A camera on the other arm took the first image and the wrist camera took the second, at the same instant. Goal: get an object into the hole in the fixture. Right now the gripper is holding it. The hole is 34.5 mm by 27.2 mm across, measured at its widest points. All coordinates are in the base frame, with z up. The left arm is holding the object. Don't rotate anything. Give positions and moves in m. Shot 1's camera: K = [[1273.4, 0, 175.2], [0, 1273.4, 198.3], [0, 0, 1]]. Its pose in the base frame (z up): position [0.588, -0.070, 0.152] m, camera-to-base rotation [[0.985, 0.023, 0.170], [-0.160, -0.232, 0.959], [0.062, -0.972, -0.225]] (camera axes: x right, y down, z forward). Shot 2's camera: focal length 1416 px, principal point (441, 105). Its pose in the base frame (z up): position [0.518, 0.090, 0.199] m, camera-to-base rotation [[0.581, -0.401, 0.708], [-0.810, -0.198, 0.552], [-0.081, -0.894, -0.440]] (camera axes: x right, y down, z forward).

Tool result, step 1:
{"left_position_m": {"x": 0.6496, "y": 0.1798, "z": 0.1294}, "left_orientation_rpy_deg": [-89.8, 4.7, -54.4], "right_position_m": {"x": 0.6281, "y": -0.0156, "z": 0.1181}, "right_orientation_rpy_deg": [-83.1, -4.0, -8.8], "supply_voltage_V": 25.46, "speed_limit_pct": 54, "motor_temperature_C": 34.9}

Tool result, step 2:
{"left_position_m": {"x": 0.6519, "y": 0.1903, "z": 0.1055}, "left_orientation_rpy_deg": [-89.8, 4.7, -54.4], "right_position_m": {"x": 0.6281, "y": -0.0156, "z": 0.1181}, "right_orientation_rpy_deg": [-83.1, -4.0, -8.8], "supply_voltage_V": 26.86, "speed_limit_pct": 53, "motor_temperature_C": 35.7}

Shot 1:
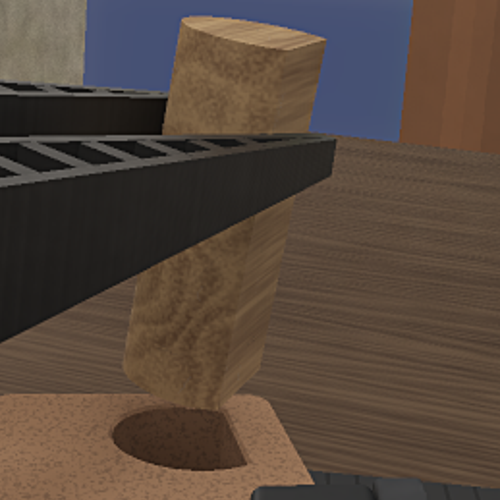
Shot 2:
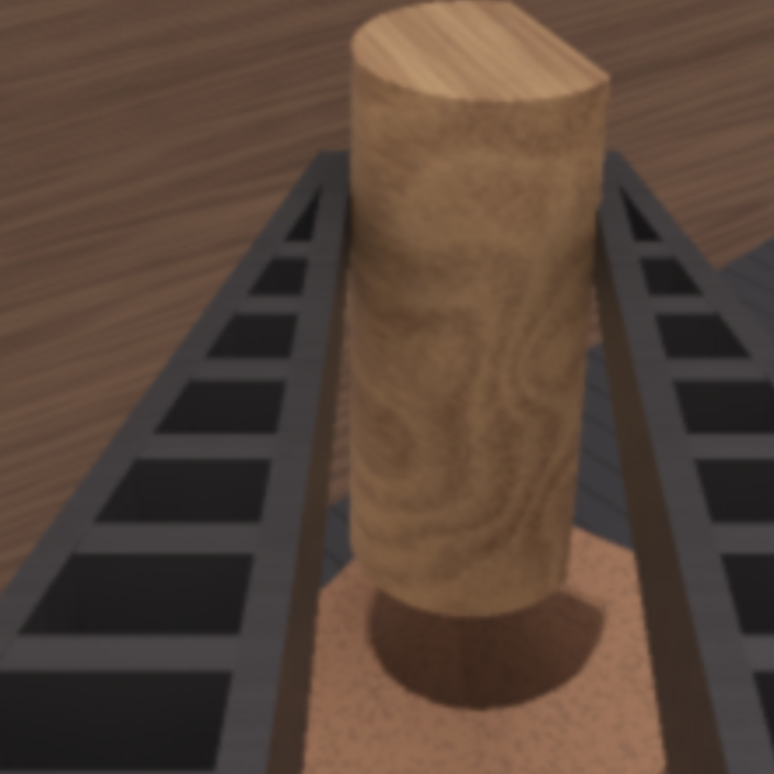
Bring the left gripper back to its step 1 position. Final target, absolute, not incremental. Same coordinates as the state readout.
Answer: {"x": 0.6496, "y": 0.1798, "z": 0.1294}
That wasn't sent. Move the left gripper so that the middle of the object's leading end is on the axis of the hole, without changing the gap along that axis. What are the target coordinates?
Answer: {"x": 0.6504, "y": 0.1870, "z": 0.1055}
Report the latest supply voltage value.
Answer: 26.86 V
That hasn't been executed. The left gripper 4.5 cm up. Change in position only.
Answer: {"x": 0.0000, "y": 0.0000, "z": 0.0450}
